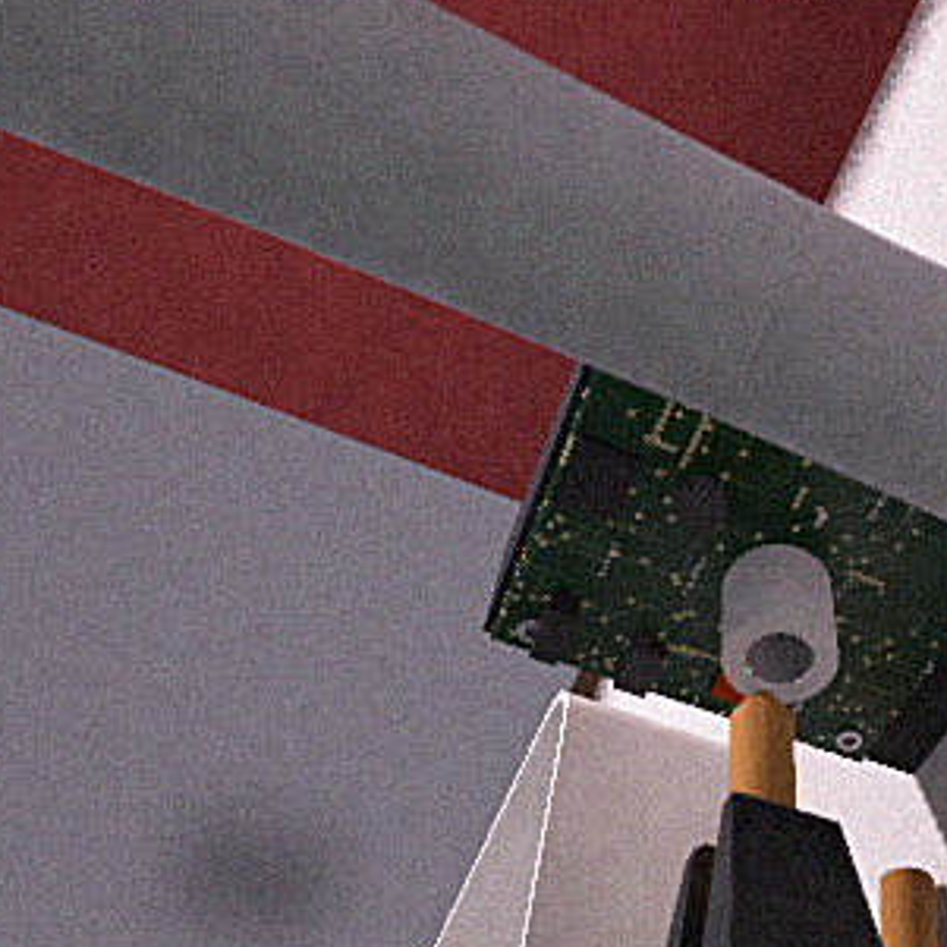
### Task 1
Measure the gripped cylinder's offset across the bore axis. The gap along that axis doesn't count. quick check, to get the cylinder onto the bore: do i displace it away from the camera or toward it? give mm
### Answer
toward the camera, 4.2 mm

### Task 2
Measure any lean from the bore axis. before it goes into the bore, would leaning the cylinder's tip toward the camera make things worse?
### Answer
yes

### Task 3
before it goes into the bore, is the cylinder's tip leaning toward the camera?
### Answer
yes

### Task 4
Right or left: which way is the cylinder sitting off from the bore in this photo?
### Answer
left

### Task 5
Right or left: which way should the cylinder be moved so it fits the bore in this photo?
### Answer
right

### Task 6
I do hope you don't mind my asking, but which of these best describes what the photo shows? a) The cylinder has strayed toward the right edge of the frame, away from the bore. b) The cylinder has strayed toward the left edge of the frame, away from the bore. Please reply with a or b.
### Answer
b
